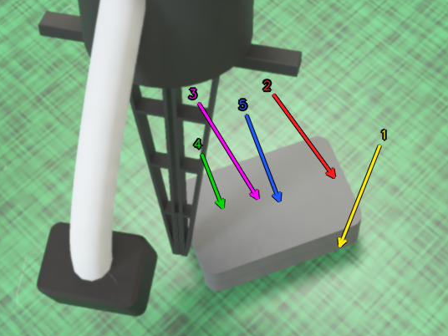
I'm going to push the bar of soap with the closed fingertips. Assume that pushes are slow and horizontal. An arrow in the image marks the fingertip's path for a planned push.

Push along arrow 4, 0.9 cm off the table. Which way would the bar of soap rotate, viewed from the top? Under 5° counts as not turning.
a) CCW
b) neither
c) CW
a
